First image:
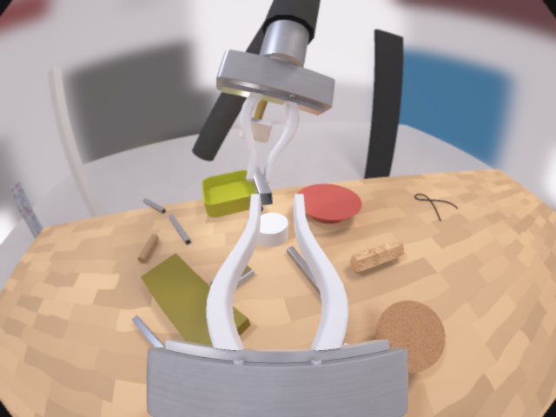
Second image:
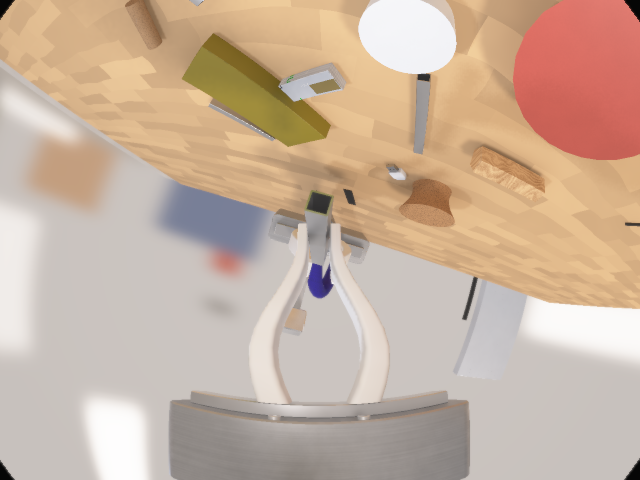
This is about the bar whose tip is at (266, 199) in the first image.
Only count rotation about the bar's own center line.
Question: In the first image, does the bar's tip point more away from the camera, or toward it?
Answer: toward
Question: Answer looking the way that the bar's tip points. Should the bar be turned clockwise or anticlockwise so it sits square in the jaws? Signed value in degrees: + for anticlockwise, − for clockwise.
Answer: 17
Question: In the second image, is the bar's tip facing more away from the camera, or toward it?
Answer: away
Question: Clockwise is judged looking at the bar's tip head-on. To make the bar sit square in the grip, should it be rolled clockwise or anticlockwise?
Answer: clockwise
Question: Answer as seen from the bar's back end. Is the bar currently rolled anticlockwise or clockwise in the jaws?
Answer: clockwise
